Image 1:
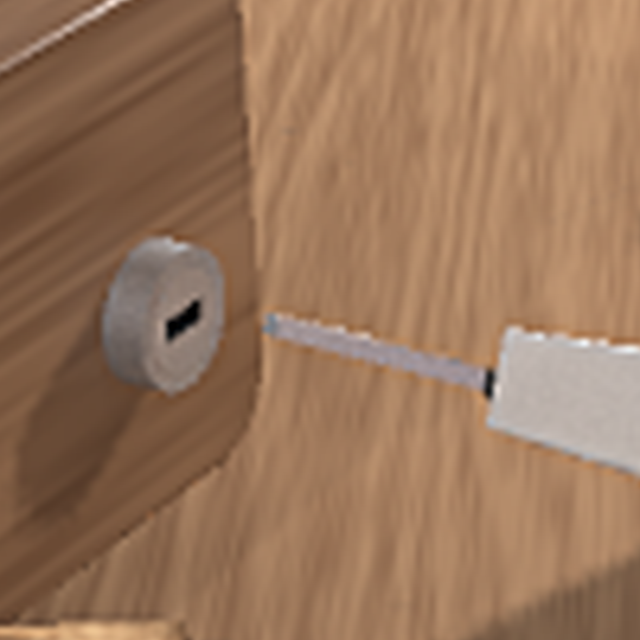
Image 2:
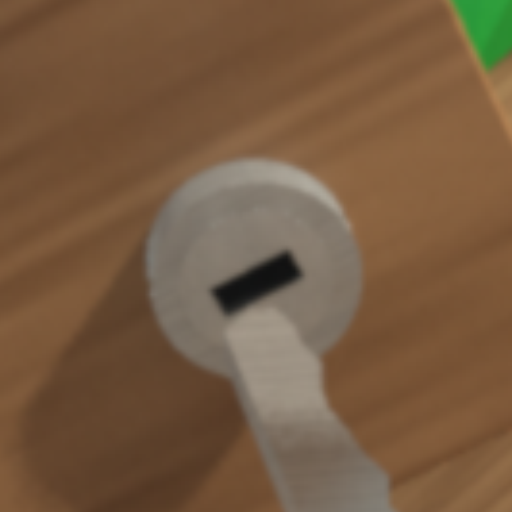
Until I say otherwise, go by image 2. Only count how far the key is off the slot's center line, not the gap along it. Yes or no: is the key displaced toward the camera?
Yes

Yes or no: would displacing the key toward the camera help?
No

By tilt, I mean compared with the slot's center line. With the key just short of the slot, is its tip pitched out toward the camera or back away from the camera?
Out toward the camera

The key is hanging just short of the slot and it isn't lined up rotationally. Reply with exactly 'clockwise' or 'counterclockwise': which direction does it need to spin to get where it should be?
counterclockwise

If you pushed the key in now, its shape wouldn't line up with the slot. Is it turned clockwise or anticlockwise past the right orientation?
It's turned clockwise past it.

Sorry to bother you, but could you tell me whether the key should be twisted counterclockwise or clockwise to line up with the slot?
Counterclockwise

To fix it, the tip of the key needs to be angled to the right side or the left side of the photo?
It needs to be angled to the right side.
